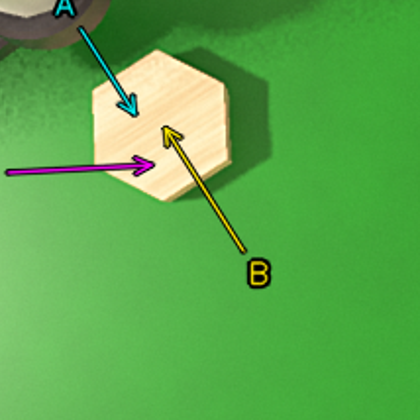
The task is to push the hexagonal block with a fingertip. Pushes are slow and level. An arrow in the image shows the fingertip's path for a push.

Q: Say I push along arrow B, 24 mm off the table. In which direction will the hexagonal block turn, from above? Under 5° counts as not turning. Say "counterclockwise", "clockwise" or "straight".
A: straight
